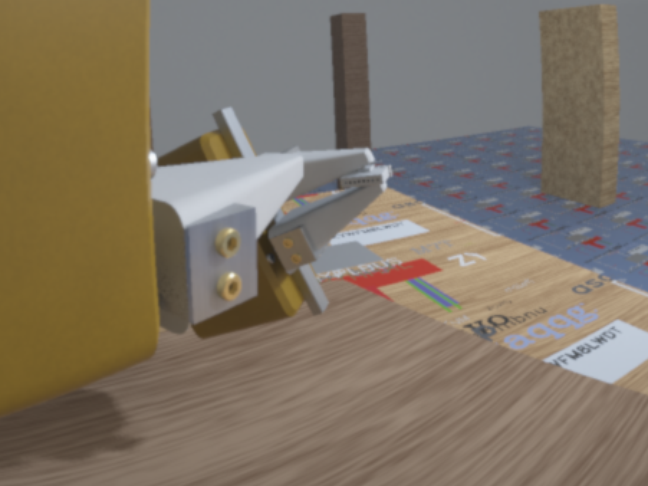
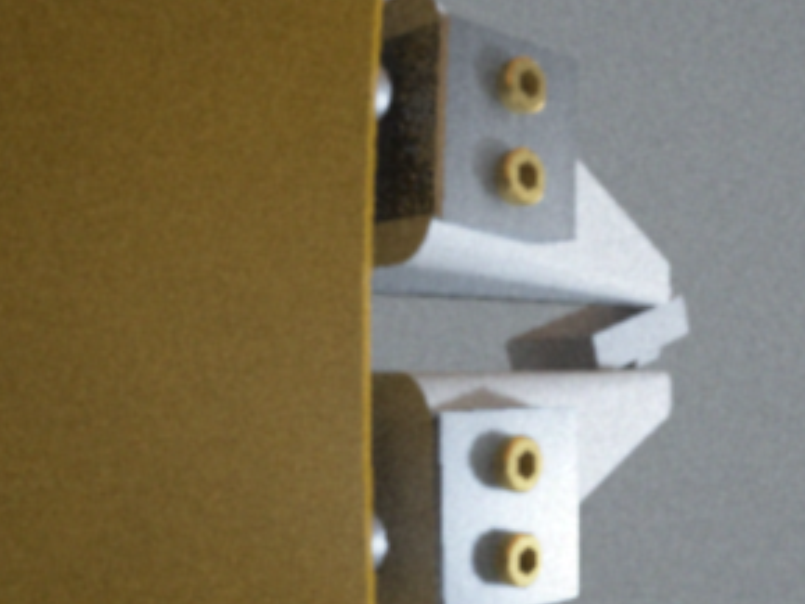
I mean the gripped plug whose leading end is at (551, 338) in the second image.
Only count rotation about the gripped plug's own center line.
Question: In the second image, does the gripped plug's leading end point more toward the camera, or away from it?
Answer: Away
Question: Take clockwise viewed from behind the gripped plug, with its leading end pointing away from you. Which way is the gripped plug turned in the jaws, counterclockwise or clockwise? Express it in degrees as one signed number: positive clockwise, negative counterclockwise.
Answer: -17
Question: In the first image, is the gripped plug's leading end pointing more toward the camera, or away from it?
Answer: Toward
